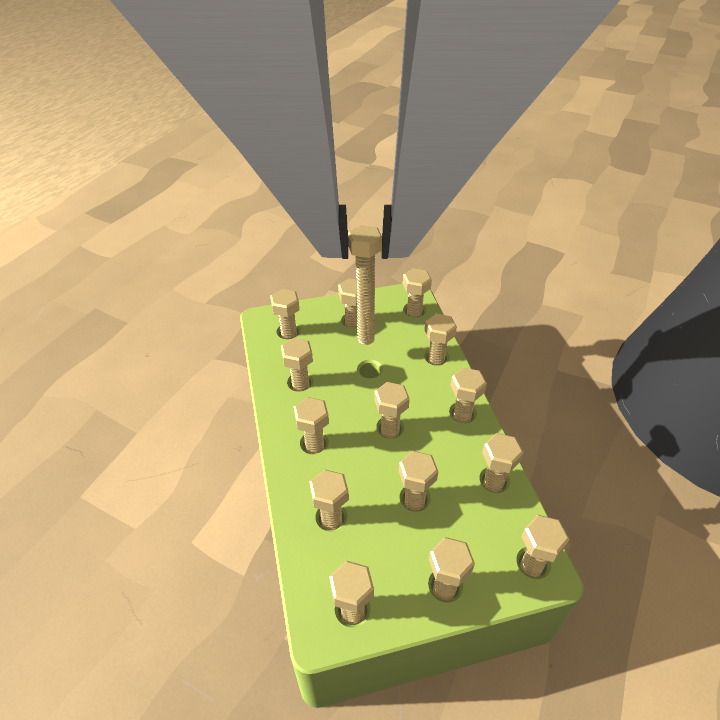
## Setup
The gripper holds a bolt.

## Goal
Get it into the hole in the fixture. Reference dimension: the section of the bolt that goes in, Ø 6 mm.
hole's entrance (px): [370, 368]
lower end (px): [366, 339]
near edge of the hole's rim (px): [369, 376]
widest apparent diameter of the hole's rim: 21 px
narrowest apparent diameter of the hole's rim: 15 px
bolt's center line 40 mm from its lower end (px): [365, 242]
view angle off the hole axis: 42.9°
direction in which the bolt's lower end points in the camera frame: [0.01, 0.70, 0.72]
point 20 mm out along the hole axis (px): [370, 326]
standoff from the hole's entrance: 8.8 mm
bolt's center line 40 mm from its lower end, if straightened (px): [366, 242]
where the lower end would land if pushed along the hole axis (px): [366, 357]
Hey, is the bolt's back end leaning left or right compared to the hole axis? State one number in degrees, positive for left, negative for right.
0.6
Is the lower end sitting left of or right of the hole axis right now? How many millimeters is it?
left, 1.4 mm
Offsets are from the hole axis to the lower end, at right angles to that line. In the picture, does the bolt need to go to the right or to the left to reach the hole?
It needs to go to the right.
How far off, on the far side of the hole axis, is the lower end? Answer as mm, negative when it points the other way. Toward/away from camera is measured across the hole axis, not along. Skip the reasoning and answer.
5.7
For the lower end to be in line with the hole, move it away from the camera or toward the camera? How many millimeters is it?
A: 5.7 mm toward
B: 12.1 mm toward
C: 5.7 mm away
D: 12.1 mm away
A
